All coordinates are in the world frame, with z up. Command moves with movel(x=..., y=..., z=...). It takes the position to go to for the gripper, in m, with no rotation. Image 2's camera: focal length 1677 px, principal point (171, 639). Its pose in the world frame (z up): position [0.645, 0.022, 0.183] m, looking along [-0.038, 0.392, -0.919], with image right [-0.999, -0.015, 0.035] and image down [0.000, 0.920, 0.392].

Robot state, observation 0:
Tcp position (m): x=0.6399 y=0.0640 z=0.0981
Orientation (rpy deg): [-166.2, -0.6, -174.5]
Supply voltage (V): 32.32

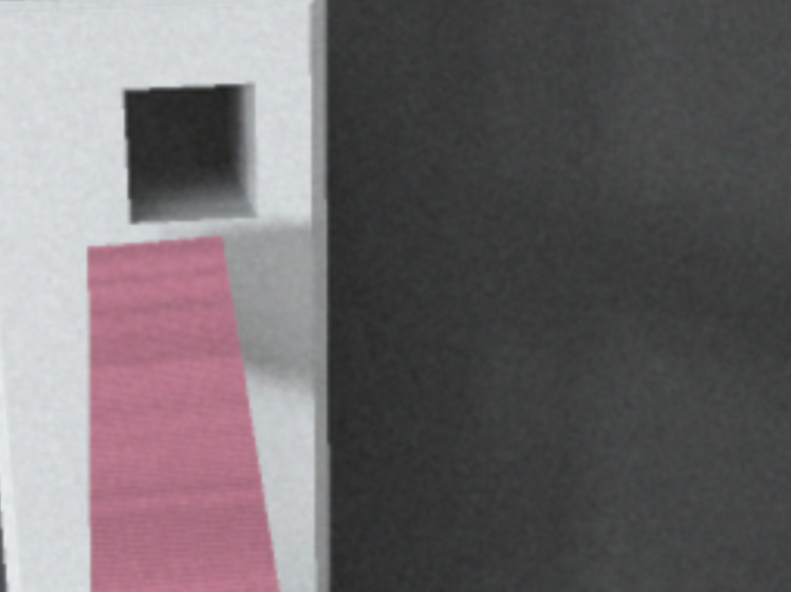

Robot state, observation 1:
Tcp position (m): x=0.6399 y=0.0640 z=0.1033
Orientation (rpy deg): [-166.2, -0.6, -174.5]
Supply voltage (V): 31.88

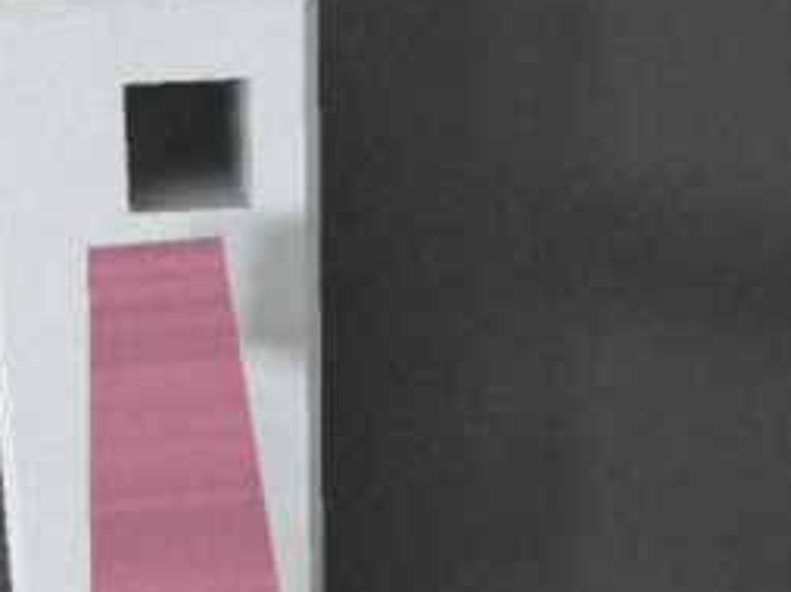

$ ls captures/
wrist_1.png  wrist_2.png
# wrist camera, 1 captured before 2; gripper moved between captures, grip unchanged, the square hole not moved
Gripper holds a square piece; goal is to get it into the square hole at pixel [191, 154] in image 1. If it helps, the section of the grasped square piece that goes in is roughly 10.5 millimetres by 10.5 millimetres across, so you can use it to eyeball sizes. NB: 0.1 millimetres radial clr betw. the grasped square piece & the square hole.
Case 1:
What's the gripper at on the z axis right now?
0.1033 m
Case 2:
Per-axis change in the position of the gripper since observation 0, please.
x=0.0000 y=0.0000 z=0.0052
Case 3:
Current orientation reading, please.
[-166.2, -0.6, -174.5]
